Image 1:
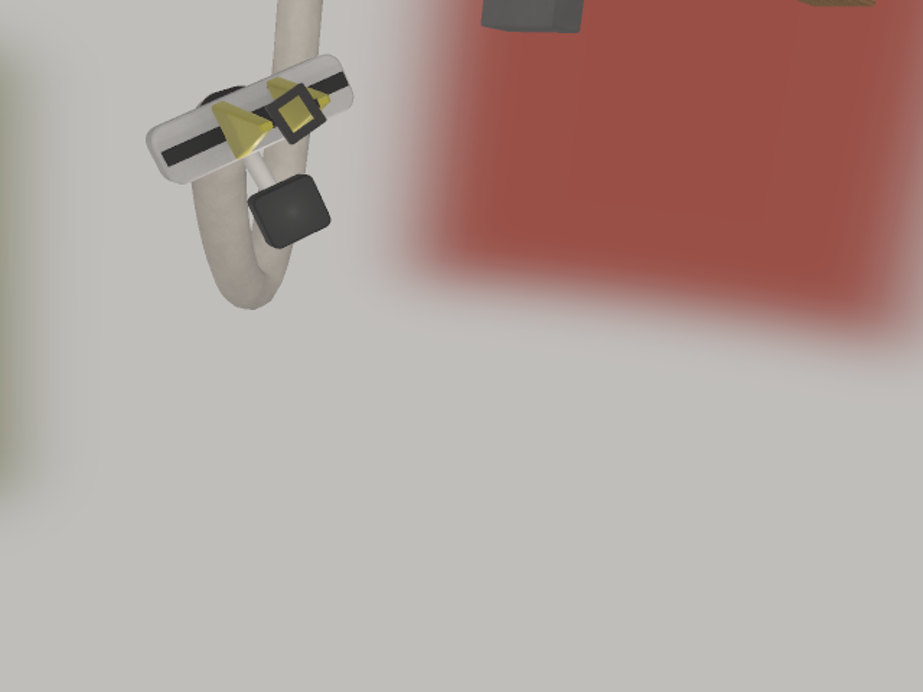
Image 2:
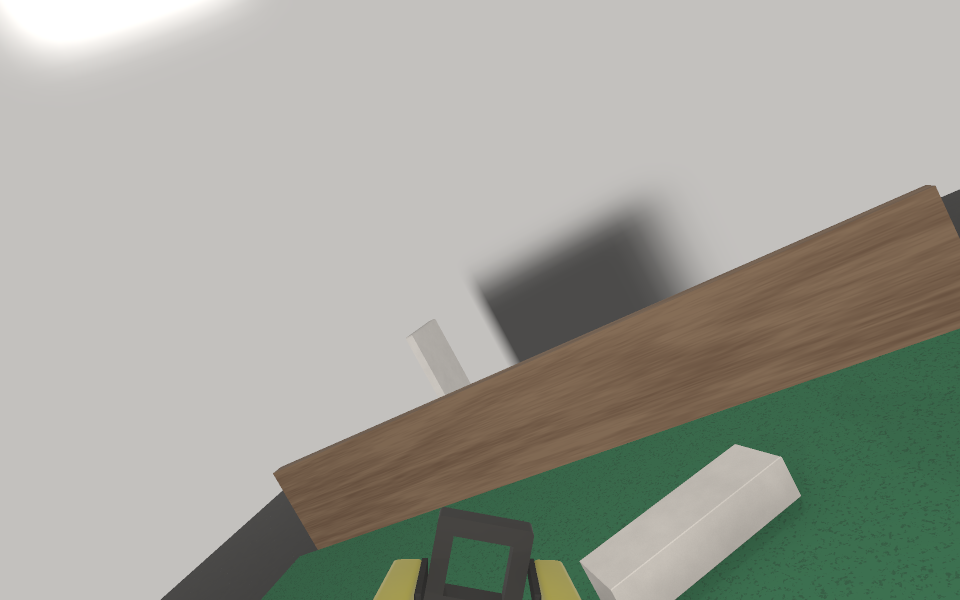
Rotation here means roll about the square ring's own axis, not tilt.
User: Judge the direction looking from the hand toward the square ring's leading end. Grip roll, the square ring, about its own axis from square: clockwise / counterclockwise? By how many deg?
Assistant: clockwise, 9.9°
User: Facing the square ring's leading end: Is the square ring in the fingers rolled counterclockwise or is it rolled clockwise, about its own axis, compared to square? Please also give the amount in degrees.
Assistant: counterclockwise, 9.9°
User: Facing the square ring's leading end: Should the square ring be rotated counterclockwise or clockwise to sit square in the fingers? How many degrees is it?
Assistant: clockwise, 9.9°
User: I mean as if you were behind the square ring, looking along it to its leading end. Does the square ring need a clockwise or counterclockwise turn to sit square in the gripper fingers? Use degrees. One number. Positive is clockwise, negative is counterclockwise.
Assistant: -9.9
